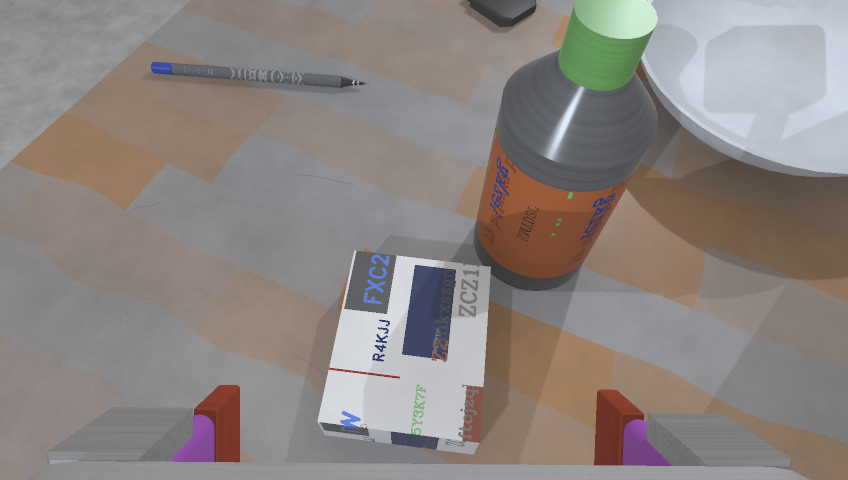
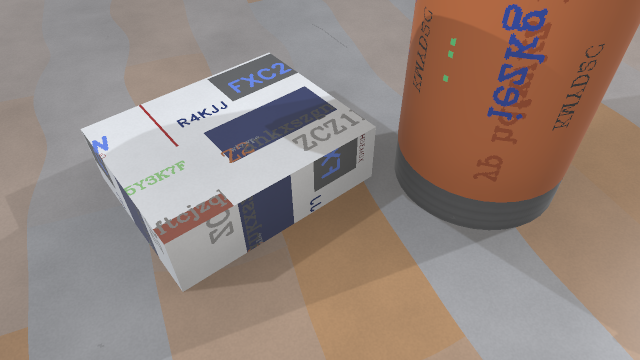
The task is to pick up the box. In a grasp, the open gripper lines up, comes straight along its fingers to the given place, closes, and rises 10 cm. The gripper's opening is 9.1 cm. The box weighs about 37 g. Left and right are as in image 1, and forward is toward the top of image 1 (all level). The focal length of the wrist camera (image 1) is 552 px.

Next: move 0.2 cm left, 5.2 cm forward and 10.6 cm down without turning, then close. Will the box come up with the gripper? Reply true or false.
true

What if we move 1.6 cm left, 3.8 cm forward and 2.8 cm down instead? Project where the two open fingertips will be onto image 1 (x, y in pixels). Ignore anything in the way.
[232, 333] and [504, 337]

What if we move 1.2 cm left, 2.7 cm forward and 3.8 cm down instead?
[245, 373] and [512, 377]

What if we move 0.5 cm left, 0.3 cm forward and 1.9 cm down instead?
[241, 435] and [556, 438]

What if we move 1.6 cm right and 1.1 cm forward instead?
[309, 388] and [647, 392]

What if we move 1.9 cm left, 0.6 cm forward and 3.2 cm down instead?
[205, 435] and [499, 438]

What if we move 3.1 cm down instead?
[265, 455] and [564, 457]

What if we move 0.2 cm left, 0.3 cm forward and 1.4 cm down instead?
[247, 431] and [571, 434]
